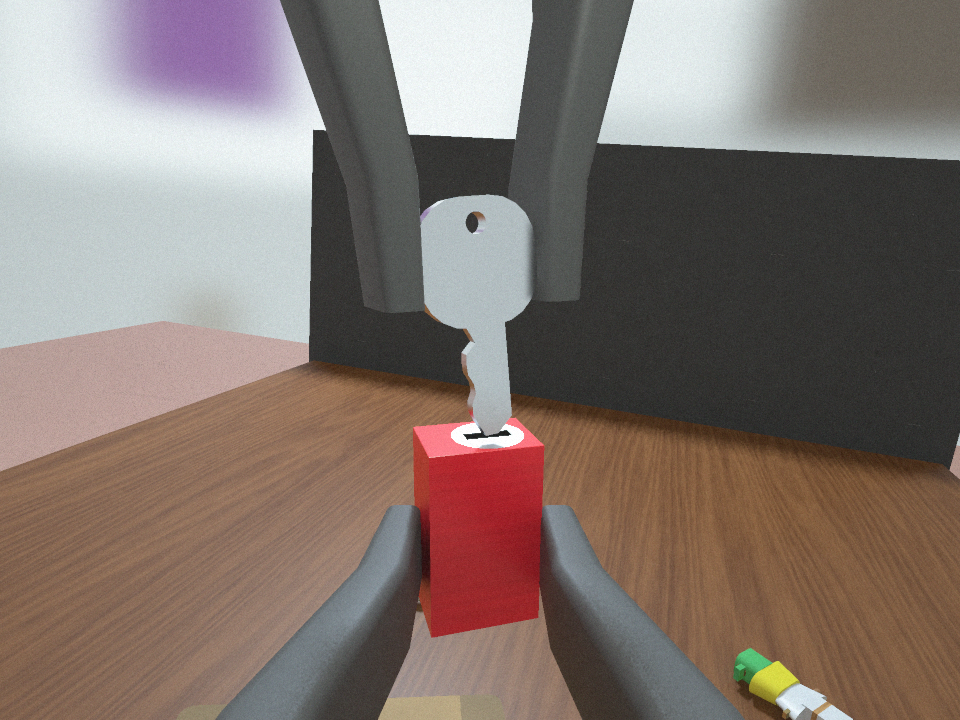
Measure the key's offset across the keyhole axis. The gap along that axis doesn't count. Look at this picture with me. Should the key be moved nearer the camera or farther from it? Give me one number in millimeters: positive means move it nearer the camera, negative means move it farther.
-4 mm
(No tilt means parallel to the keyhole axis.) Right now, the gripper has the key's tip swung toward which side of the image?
Right
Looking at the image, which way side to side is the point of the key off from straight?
Right
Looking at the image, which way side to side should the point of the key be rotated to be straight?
Left
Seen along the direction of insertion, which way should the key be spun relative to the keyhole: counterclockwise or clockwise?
It should be spun clockwise.
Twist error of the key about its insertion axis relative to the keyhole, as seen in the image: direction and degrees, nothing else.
counterclockwise 7°
